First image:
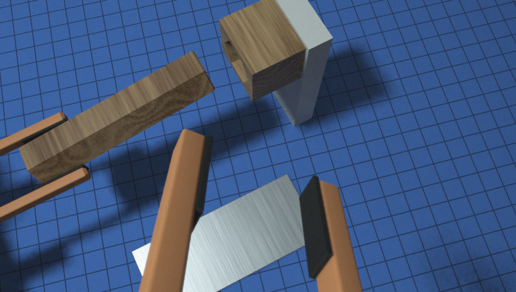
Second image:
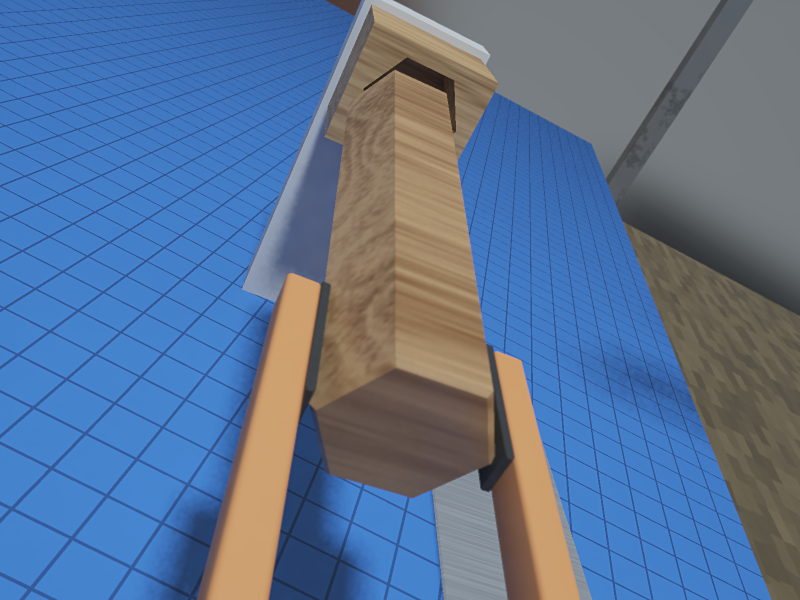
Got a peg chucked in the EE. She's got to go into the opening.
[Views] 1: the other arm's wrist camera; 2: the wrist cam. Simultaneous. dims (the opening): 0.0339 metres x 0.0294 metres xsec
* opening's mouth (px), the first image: [236, 62]
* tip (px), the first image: [204, 69]
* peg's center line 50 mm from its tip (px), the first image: [137, 107]
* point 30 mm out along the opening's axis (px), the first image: [195, 81]
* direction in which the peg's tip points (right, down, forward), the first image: [0.87, -0.50, 0.03]
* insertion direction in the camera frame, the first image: [0.88, -0.45, 0.16]
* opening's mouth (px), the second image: [410, 110]
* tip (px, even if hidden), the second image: [399, 123]
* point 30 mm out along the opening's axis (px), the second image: [417, 138]
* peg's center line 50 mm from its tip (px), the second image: [401, 205]
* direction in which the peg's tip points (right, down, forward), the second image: [-0.01, -0.60, 0.80]
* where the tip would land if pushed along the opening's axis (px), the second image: [396, 104]
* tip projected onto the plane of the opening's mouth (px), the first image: [232, 56]
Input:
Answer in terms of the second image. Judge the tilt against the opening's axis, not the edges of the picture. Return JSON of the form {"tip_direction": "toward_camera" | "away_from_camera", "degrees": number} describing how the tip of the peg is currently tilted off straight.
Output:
{"tip_direction": "toward_camera", "degrees": 6}
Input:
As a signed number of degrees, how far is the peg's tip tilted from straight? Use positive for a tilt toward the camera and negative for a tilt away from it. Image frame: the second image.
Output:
+6°
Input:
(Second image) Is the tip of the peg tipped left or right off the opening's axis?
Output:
right
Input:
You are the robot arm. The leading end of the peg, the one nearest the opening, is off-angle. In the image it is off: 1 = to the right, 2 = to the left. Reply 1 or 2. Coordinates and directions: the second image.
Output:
1
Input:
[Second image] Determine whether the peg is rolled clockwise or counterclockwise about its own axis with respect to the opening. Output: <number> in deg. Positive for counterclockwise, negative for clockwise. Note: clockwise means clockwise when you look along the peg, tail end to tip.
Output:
+1
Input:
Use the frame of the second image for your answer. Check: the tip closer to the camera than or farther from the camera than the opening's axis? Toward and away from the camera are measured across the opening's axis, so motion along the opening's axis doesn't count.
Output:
closer
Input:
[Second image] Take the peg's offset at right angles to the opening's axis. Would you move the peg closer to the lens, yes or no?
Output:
No
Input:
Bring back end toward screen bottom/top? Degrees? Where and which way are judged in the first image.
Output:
Toward screen top, 4°
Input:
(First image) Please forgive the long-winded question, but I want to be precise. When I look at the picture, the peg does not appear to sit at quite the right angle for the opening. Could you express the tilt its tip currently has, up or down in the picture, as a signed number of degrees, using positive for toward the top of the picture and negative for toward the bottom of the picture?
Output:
+4°
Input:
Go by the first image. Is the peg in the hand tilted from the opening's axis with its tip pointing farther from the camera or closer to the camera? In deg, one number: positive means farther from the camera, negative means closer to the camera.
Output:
-7
